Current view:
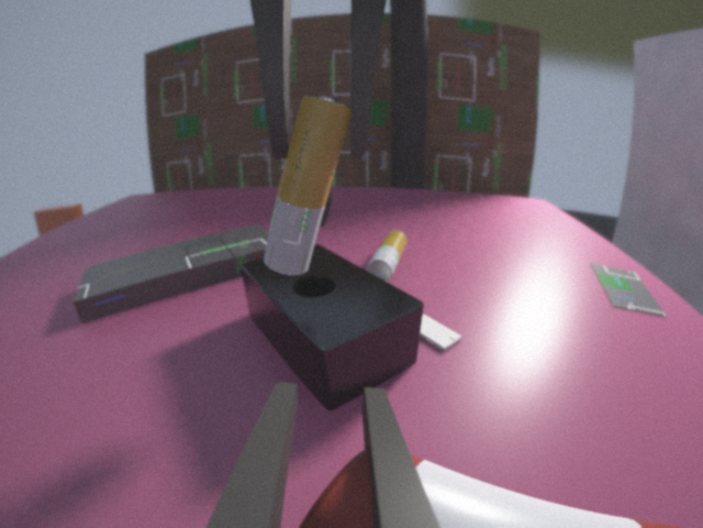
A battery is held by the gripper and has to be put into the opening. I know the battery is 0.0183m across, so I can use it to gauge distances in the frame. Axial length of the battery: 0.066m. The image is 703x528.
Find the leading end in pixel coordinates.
[285, 264]

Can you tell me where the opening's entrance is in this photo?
[313, 286]

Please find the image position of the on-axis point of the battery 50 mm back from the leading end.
[316, 141]

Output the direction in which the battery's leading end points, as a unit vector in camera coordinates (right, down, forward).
[-0.29, 0.87, 0.39]

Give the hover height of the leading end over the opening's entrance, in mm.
18.1 mm

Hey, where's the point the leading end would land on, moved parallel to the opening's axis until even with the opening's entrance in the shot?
[290, 302]

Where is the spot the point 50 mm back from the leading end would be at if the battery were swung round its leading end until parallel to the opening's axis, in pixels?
[277, 137]

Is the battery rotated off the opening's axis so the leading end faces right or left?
left

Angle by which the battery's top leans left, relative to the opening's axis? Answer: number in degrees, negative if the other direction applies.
-16

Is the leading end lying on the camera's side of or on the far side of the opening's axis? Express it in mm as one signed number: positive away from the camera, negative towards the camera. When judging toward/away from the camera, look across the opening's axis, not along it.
-12.7

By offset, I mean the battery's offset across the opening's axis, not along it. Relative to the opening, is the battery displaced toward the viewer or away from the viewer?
Toward the viewer

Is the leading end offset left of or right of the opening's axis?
left
